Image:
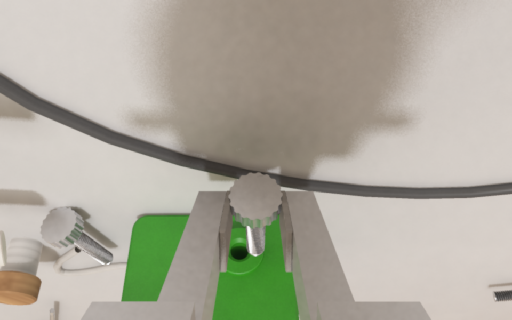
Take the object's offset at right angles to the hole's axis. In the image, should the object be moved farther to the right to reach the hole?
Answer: No
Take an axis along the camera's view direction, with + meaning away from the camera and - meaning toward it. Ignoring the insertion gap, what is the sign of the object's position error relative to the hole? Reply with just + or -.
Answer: -
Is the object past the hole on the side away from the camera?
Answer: No
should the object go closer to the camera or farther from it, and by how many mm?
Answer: farther from the camera, 5.0 mm
